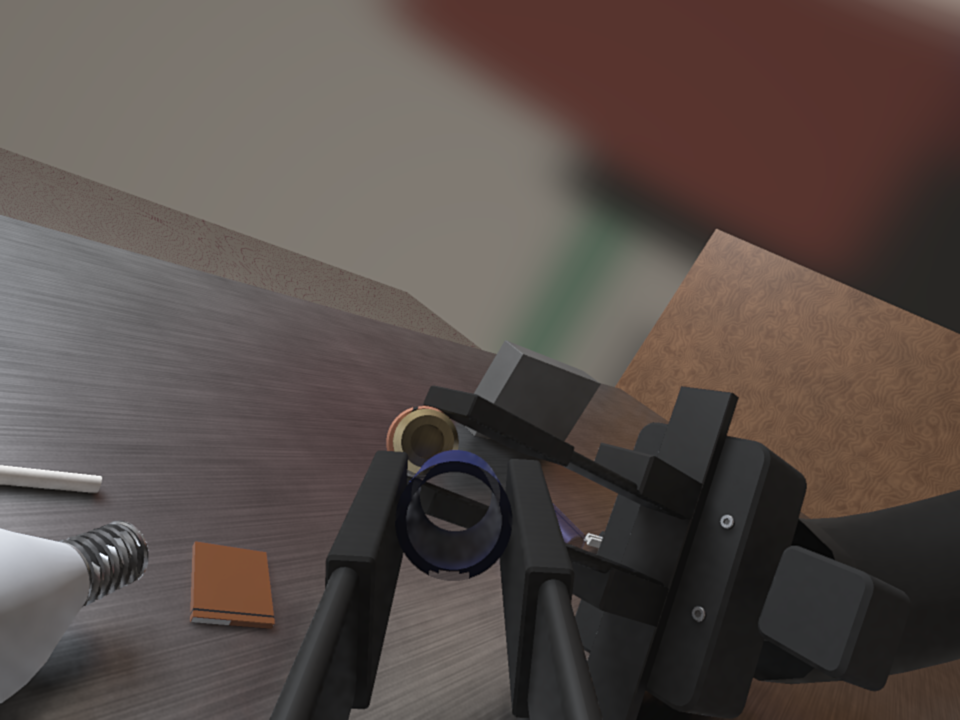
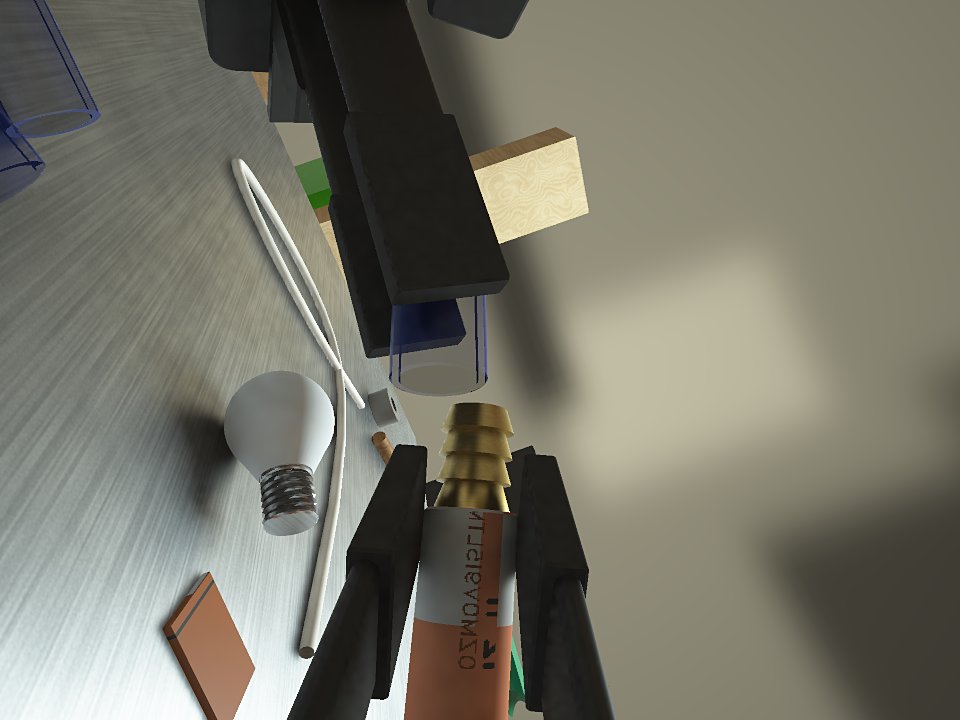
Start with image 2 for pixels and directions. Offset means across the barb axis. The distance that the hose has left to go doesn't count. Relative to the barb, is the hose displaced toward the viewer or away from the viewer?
Toward the viewer
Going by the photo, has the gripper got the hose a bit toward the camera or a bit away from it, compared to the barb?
A bit toward the camera, 10.5 mm.
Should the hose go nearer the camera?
No
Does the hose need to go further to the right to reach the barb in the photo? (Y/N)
Y
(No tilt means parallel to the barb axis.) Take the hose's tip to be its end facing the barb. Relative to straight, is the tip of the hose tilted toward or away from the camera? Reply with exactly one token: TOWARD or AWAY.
TOWARD
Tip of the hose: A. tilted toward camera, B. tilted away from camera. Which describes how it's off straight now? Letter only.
A
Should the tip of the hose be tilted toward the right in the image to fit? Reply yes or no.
no
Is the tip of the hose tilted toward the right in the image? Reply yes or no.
yes
